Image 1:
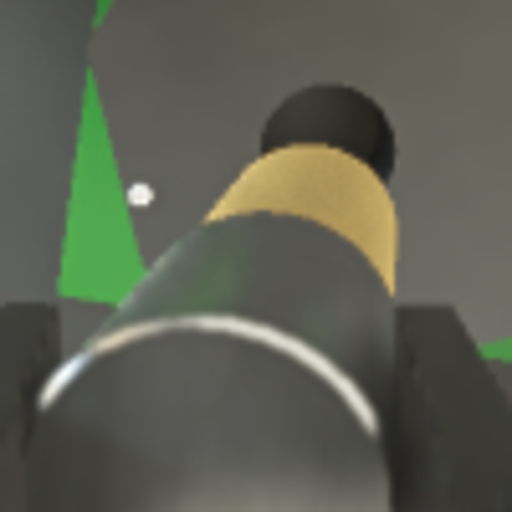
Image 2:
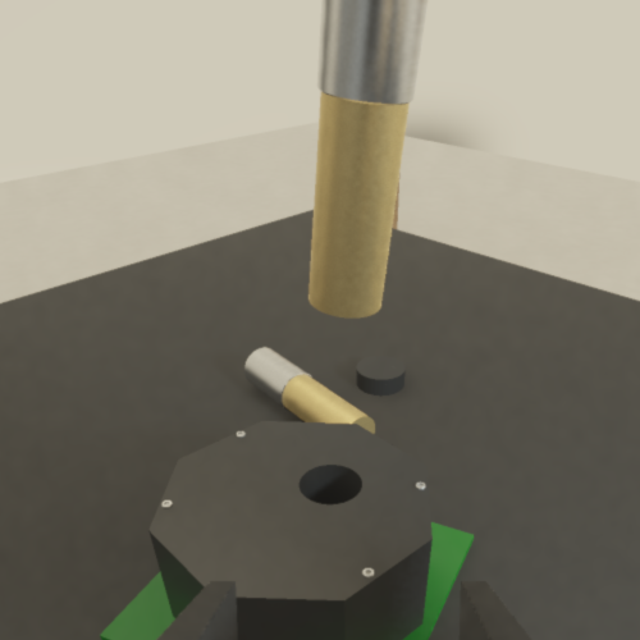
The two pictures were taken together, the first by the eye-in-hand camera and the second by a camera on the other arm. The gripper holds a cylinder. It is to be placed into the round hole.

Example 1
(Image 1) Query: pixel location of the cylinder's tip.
(308, 231)
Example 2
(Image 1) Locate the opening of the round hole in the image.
(328, 151)
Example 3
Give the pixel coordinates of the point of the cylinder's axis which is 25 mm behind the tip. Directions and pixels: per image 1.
(295, 266)
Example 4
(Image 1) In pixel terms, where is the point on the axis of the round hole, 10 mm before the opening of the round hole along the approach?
(330, 158)
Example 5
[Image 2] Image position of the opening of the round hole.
(330, 483)
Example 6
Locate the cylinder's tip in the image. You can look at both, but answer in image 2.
(345, 300)
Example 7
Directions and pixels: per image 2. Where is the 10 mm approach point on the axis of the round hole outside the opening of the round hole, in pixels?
(330, 466)
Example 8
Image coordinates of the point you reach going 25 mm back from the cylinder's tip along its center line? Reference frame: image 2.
(352, 229)
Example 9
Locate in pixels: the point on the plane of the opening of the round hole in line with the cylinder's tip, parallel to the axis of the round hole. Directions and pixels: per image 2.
(346, 486)
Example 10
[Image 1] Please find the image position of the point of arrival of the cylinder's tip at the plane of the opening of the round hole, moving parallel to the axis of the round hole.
(293, 152)
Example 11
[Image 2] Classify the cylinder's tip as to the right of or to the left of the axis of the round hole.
Right
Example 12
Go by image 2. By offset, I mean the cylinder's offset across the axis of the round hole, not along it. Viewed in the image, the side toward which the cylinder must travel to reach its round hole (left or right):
Left
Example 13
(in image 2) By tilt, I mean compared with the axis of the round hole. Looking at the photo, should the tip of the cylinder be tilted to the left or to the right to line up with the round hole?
To the right.
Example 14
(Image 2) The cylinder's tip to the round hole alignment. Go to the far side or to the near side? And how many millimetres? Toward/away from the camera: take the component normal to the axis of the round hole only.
2.0 mm to the far side
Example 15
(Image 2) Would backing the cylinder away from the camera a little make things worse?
No
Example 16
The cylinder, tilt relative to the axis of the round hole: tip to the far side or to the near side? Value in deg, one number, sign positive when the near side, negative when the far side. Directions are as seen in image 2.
-2
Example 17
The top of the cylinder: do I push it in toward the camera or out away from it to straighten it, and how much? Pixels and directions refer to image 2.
Out away from the camera, 2 degrees
